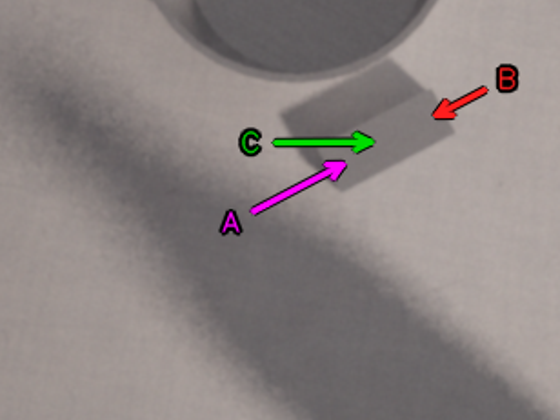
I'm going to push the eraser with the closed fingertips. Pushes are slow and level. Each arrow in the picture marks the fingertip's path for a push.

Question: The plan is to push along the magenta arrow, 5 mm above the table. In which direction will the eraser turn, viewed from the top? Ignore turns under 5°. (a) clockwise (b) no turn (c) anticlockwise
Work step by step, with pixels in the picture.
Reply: The push goes from [253, 211] to [342, 164].
In the picture, it goes mostly right.
The center of mass is at [386, 141].
The push's line passes through the center of mass.
Pushing right, through the center of mass, slides it with almost no turn.
Answer: b
